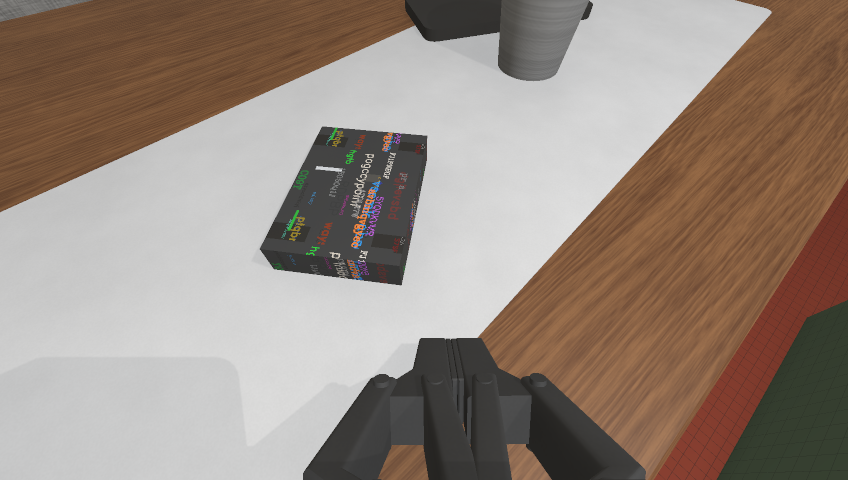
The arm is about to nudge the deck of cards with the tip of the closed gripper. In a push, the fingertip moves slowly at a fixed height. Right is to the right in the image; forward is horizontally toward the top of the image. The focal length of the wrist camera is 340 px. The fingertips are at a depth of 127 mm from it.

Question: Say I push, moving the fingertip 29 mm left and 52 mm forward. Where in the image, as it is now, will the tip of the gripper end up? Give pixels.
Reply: [382, 243]

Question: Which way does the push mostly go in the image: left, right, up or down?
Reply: up

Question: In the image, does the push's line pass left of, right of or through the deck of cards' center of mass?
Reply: Through it

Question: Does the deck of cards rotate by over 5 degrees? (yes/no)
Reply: no

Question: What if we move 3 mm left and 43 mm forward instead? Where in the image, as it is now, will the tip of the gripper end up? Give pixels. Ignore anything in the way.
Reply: [439, 258]
